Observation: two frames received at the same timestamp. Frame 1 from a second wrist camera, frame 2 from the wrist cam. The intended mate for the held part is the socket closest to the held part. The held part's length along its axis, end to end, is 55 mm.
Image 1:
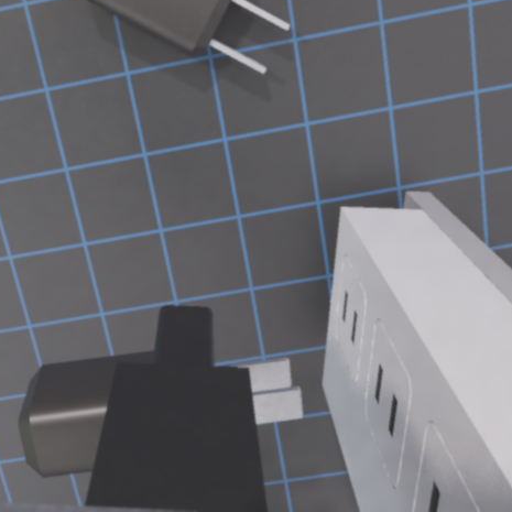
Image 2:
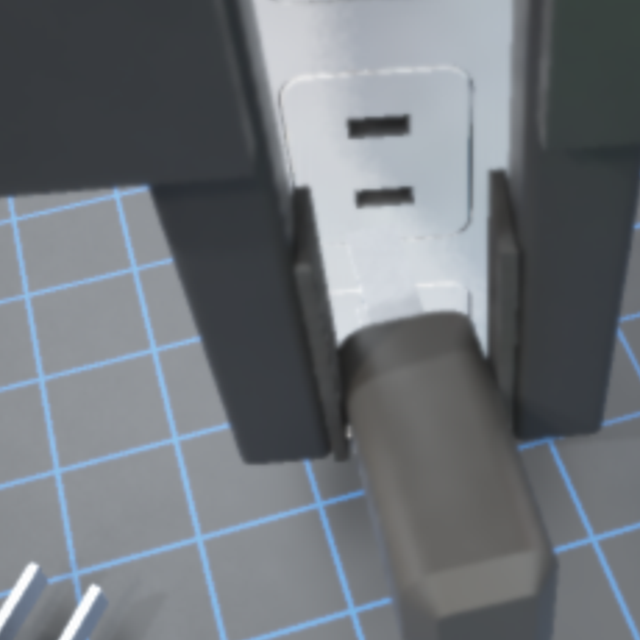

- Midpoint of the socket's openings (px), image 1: (385, 398)
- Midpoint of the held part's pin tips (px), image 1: (295, 386)
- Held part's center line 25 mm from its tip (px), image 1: (174, 401)
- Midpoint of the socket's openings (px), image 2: (381, 163)
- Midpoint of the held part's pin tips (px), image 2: (374, 268)
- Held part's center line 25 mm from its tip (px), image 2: (419, 417)
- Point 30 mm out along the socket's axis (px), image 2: (396, 337)
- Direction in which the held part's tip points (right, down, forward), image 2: [-0.24, -0.79, 0.56]
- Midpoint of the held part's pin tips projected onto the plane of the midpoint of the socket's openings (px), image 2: (367, 164)
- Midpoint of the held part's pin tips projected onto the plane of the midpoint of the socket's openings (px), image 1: (386, 390)
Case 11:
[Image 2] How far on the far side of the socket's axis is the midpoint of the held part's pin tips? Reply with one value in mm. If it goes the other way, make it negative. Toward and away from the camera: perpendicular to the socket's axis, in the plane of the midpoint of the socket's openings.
0
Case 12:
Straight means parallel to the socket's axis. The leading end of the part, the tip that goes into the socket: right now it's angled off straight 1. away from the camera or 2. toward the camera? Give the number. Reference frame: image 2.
1
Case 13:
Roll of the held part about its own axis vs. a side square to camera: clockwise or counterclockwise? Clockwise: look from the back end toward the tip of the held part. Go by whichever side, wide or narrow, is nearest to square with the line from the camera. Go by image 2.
Clockwise
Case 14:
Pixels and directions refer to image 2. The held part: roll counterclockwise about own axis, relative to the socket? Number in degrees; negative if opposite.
0.9
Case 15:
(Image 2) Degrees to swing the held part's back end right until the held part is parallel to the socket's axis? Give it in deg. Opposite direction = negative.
-8.8
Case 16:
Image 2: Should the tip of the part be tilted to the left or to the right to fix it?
The tip should be tilted to the right.
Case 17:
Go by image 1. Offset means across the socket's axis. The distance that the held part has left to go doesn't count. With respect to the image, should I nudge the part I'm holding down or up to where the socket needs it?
down
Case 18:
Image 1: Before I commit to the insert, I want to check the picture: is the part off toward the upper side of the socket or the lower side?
It's off toward the upper side in the picture.
